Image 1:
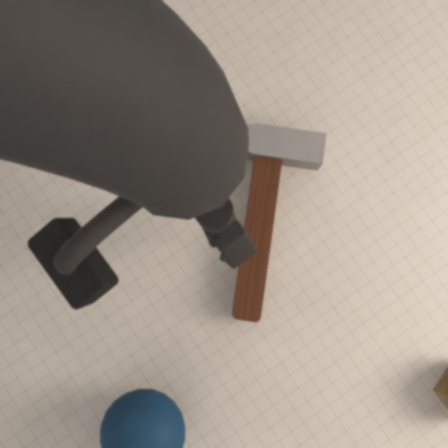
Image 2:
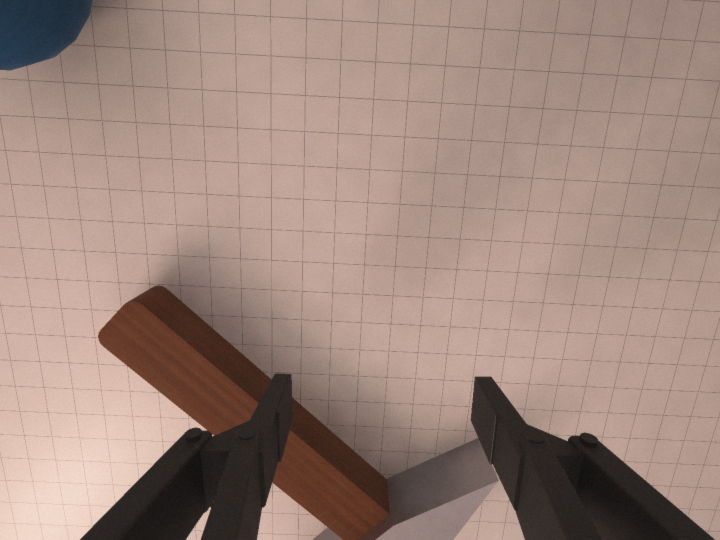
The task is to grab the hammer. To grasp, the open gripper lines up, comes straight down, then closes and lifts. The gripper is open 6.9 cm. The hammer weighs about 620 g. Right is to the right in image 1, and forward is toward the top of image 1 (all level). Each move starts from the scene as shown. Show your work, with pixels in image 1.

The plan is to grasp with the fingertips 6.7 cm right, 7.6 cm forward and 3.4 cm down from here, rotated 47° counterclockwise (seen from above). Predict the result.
Open fingertips: (231, 126) and (303, 135)
Their height above the table: 0.3 cm
Way in: a finger hits the hammer at (230, 128).
Answer: A finger hits the hammer on the way in.

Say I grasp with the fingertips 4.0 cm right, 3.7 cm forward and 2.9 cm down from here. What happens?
Open fingertips: (217, 140) and (261, 198)
Their height above the table: 0.8 cm
Way in: a finger hits the hammer at (214, 136).
Answer: A finger hits the hammer on the way in.
